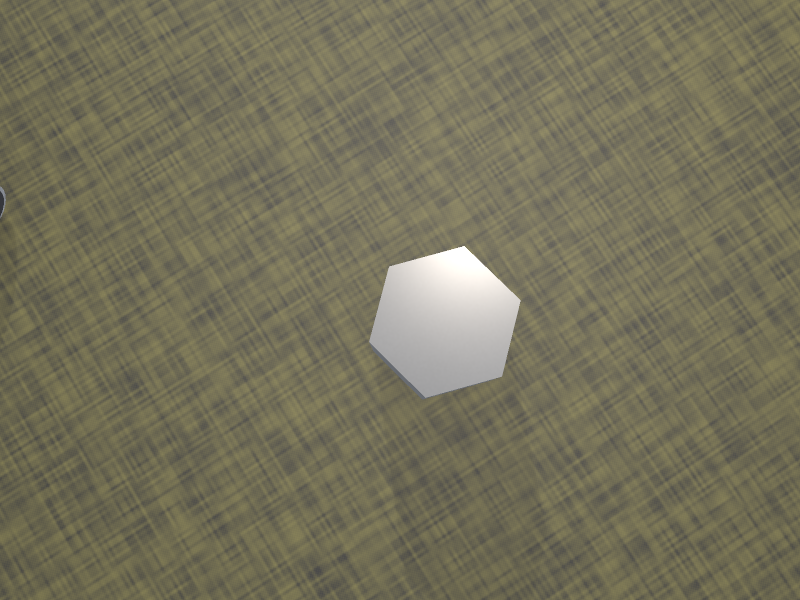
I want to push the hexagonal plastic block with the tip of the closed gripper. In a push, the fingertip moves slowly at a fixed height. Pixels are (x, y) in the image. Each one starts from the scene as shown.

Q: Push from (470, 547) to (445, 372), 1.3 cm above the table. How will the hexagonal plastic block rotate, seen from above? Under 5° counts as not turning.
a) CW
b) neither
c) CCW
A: b

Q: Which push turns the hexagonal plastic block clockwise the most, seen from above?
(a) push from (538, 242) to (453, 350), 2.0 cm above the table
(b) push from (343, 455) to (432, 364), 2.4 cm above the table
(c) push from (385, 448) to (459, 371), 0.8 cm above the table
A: (a)
